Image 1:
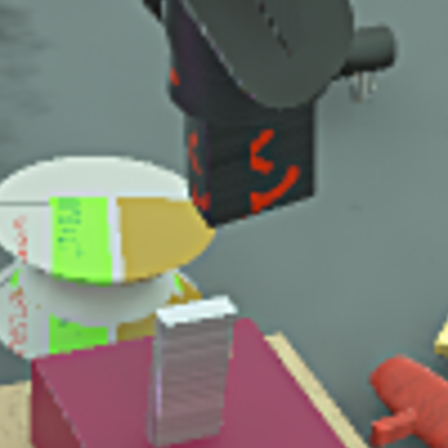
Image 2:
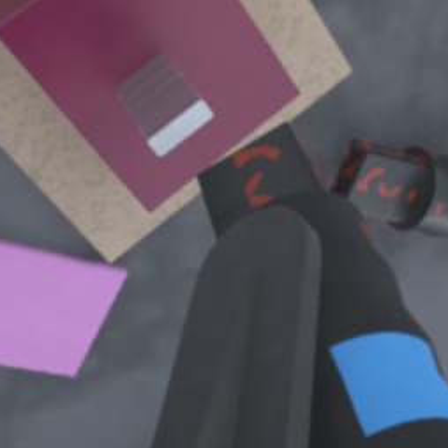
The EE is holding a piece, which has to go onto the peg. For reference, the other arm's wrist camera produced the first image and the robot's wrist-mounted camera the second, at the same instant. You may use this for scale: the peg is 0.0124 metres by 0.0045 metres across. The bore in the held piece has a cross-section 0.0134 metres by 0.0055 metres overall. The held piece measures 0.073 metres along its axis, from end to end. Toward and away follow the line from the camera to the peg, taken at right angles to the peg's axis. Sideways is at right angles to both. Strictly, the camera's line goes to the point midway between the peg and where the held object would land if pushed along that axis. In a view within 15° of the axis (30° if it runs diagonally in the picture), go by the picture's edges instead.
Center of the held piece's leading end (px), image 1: (250, 196)
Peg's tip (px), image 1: (196, 310)
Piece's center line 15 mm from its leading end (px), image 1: (249, 112)
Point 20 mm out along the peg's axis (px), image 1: (208, 200)
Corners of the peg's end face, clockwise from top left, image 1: (154, 309), (226, 296), (237, 312), (165, 325)
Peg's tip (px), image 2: (180, 128)
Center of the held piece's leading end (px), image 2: (253, 165)
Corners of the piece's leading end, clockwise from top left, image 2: (194, 174), (286, 118), (310, 155), (221, 209)
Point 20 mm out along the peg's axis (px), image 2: (217, 180)
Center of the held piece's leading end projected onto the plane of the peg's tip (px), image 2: (212, 113)
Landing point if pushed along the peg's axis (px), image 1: (235, 310)
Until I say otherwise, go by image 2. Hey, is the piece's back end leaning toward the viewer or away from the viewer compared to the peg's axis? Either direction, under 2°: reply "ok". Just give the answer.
Away
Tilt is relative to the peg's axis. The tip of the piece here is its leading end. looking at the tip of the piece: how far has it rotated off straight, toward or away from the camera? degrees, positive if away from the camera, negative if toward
-4°
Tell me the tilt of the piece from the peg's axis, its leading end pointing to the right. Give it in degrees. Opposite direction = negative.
10
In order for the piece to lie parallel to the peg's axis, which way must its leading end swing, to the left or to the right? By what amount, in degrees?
Left, 10°
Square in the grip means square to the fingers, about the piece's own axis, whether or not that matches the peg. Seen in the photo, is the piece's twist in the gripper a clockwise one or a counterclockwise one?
It's a clockwise twist.
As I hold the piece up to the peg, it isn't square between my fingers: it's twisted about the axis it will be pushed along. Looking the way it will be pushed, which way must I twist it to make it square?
Counterclockwise
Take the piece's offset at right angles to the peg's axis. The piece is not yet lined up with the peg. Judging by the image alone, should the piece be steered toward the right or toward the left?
Toward the left
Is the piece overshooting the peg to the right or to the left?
right
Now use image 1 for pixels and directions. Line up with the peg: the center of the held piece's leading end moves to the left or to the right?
Left
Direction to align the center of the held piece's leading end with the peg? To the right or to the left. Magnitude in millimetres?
Left, 6.2 mm
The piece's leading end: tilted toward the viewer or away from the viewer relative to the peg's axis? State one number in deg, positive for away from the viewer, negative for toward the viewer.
8
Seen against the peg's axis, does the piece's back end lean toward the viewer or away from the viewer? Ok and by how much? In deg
Toward, 8°
